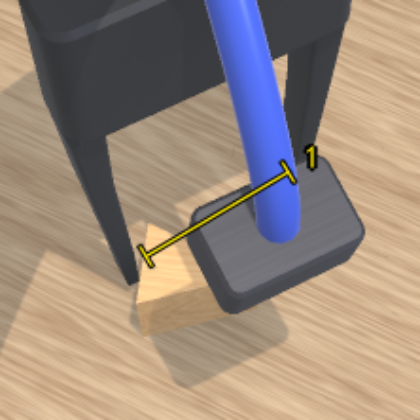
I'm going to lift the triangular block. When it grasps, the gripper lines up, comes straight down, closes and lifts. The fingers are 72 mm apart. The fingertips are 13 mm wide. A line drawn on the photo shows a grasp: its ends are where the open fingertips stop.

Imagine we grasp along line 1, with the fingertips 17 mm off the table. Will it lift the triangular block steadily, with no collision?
No
